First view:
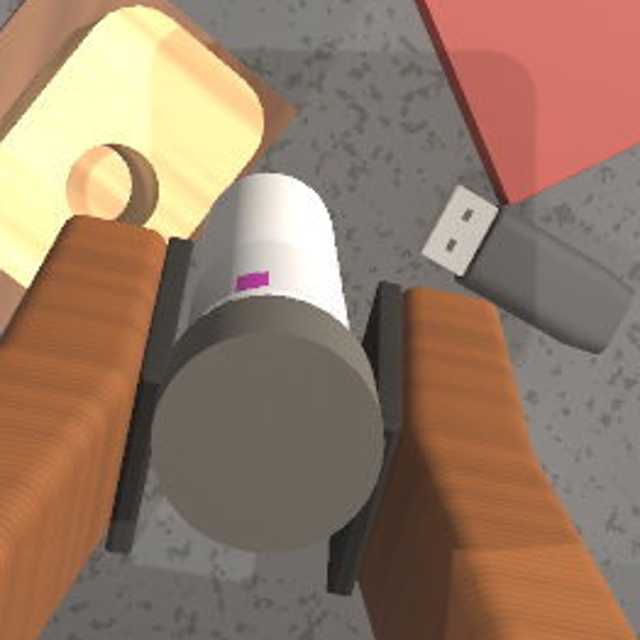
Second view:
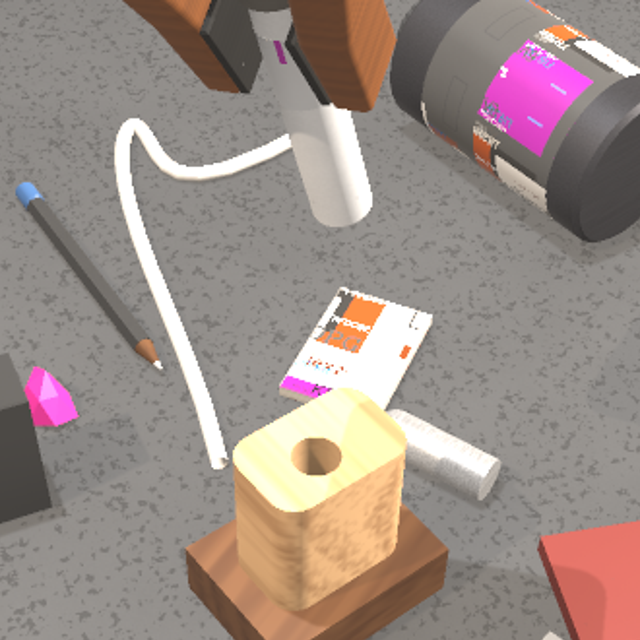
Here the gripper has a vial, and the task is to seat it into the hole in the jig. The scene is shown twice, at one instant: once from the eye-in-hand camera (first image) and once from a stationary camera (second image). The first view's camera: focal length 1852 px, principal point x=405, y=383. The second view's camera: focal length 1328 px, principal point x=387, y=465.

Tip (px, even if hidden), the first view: x=268, y=234
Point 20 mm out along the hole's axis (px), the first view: x=132, y=194
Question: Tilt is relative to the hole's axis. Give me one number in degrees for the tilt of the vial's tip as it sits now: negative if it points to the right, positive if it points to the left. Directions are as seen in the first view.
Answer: -12°
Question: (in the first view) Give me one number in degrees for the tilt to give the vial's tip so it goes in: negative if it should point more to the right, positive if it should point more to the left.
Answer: +12°
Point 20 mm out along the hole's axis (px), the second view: x=317, y=403
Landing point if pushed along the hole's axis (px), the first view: x=147, y=203
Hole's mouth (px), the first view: x=112, y=190
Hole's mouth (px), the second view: x=316, y=456
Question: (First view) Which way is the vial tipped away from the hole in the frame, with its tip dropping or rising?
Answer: rising
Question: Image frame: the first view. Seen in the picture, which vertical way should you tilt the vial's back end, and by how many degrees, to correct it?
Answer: Up, 9°
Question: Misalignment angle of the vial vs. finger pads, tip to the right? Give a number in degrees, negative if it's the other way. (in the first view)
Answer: 0
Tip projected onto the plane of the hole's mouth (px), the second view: x=332, y=465
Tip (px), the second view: x=343, y=207
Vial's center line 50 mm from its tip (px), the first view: x=268, y=379
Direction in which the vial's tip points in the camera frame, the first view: [-0.07, -0.29, 0.96]
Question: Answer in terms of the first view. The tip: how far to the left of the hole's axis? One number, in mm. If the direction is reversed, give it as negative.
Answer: -4.8
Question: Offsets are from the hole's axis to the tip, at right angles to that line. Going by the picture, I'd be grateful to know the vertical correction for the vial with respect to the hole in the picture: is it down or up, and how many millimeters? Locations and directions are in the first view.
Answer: Up, 1.9 mm
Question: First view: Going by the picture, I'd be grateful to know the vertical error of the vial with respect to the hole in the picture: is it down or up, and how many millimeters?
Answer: Down, 1.9 mm
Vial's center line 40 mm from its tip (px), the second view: x=298, y=52
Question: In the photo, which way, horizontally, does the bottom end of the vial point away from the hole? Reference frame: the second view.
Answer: Right
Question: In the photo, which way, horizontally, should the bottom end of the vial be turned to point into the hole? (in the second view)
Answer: Left
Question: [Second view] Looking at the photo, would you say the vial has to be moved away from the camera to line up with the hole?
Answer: Yes
